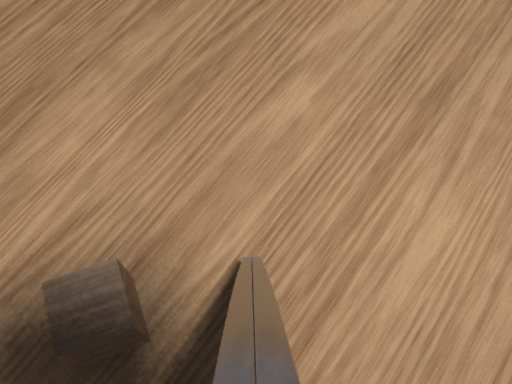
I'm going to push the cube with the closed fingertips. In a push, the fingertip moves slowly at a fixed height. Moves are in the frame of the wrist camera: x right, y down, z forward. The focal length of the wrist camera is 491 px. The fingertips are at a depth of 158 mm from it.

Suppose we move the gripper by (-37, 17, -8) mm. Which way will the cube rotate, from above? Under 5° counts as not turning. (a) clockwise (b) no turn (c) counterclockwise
a

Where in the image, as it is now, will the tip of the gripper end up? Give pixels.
(130, 321)

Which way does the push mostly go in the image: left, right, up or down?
left

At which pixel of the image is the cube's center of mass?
(98, 313)

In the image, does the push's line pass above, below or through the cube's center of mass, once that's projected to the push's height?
Below it
